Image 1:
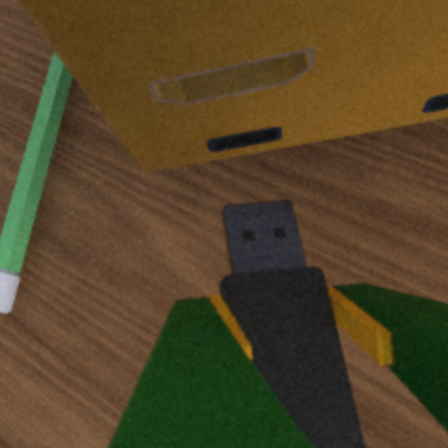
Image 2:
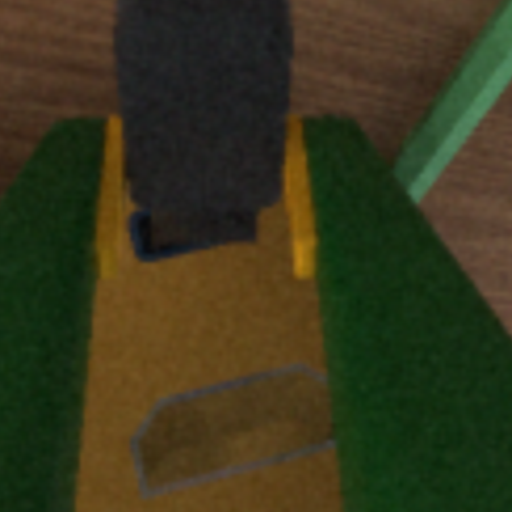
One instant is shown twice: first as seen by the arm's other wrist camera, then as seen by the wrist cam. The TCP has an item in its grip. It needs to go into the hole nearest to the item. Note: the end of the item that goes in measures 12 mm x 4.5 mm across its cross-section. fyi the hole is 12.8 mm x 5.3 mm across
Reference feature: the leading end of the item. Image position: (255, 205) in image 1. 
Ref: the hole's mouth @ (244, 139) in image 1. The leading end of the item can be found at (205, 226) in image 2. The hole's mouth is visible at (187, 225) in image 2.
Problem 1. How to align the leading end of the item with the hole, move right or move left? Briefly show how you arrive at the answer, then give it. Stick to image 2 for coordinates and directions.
Tip at (205, 226), hole at (187, 225)
Gap along the axis ≈ 16.4 mm
Pushed straight in, it lands at (206, 287)
Its miss has a component of 17.5 px right
Scale that way ≈ 7.8 px/mm
Offset = 17.5 / 7.8 = 2.2 mm
So: left
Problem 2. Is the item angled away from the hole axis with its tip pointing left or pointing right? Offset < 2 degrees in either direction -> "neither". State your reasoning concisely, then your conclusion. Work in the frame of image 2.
Tip at (205, 226)
30 mm back along its center line: (203, 81)
If it were straight, that would be at (202, 84)
The difference has a component of 1.8 px right
At about 10.11 px/mm, that's 1.8 / 10.11 = 0.2 mm
Its tail end leans asin(0.2 / 30) = 0° that way
So: neither
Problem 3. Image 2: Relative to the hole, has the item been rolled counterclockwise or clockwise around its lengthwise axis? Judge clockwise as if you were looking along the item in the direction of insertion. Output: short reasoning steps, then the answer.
Across its tip, its midline runs from (153, 226) to (257, 226)
Matched to the hole, that would run from (155, 238) to (255, 214)
So it's rolled about 14° clockwise
So: clockwise
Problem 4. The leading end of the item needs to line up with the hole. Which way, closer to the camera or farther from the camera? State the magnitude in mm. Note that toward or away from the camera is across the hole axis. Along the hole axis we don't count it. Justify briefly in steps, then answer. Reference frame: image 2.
Image 2: tip at (205, 226), hole at (187, 225)
Image 1: tip at (255, 205), hole at (244, 139)
Let g be the gap along the axis, d the offset away from image 2's camera, and s the offset to the right in image 2
s ≈ 2.2 mm
In image 2 it looks -0.2 mm out along the axis: 0.45 g + 0.89 d - 0.01 s = -0.2
In image 1 it looks 11.8 mm out along the axis: 0.93 g + 0.37 d - 0.08 s = 11.8
Solving: g = 16.2 mm, d = -8.4 mm
So: 8.4 mm farther
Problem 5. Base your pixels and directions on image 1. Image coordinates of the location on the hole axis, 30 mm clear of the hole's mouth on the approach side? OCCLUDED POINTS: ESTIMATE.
(275, 291)
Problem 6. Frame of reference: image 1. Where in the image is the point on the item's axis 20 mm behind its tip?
(278, 324)
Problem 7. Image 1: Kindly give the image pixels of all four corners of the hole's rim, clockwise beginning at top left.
(211, 140), (275, 128), (276, 138), (214, 150)
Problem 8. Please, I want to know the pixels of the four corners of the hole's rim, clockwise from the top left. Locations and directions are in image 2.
(135, 218), (229, 196), (239, 232), (143, 255)
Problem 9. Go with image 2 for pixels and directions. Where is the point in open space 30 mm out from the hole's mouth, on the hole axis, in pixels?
(181, 101)
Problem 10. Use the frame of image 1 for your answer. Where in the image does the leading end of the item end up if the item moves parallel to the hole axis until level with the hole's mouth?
(238, 123)
